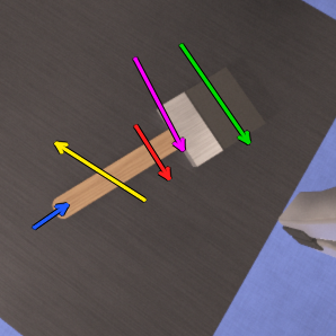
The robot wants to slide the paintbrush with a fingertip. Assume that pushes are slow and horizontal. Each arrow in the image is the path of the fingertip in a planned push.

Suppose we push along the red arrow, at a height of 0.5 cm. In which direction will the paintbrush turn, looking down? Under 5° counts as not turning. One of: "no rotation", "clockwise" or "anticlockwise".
anticlockwise

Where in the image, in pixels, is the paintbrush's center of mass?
(176, 137)

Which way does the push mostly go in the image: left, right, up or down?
down
